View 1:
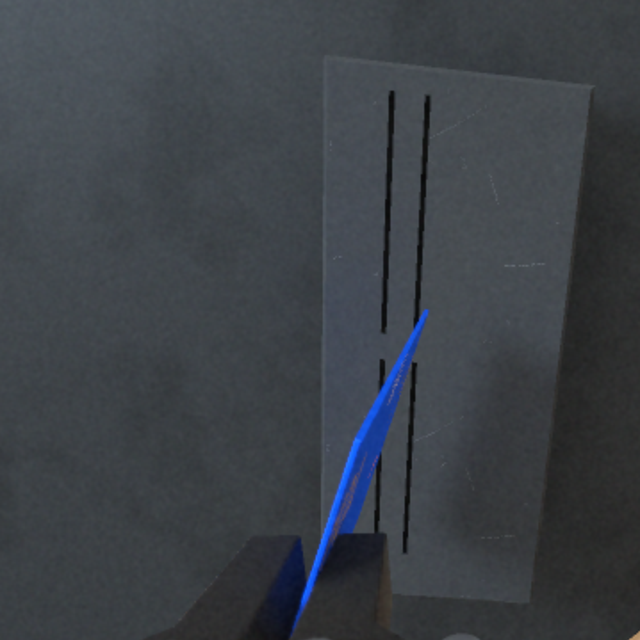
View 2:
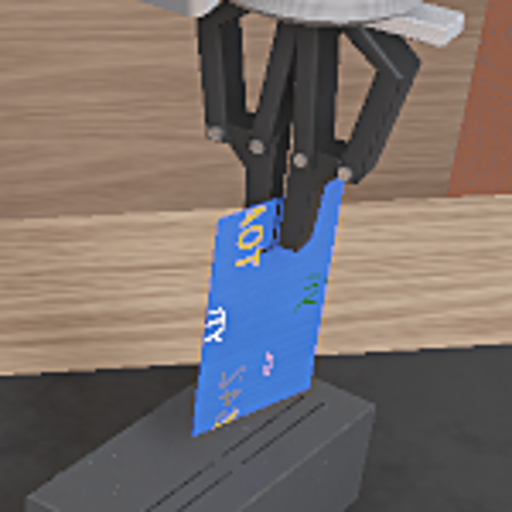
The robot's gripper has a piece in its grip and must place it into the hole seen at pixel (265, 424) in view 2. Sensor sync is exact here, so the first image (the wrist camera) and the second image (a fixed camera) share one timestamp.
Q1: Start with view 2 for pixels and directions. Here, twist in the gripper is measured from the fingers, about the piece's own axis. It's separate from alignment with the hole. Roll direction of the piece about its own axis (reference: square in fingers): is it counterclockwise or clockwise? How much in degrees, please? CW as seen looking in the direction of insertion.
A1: clockwise, 22°
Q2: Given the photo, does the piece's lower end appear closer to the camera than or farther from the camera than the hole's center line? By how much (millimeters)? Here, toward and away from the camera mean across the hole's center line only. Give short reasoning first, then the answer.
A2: View 2: tip at (251,411), hole at (265,424)
View 1: tip at (390,418), hole at (409,462)
Let g be the gap along the axis, d the offset away from view 2's camera, and s the offset to the right in view 2
s ≈ -5.7 mm
In view 2 it looks 3.8 mm out along the axis: 0.83 g + 0.55 d = 3.8
In view 1 it looks -6.8 mm across the axis (right is positive): 0.64 d - 0.77 s = -6.8
Solving: g = 16.2 mm, d = -17.5 mm
Answer: closer, 17.5 mm
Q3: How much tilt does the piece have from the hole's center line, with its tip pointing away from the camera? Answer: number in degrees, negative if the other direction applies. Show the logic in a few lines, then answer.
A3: If it were straight, the piece would be seen about 57° from end-on
It's seen about 55° from end-on
Its back end leans 57 - 55 = 2° closer to the camera, so its tip points farther from the camera
Answer: 2
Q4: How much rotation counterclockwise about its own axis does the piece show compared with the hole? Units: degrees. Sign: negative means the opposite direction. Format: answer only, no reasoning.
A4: -15
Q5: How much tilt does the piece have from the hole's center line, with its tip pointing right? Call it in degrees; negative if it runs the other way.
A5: 0
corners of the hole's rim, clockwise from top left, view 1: (411,366), (416,366), (407,550), (402,550)
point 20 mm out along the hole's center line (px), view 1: (400,496)
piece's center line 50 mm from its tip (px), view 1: (349,508)
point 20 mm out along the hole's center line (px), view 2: (272,378)
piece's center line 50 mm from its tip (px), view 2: (269,291)
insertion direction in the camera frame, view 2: [-0.03, 0.80, 0.60]
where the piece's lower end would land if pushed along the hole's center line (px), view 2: (245,449)
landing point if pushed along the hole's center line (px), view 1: (398,395)
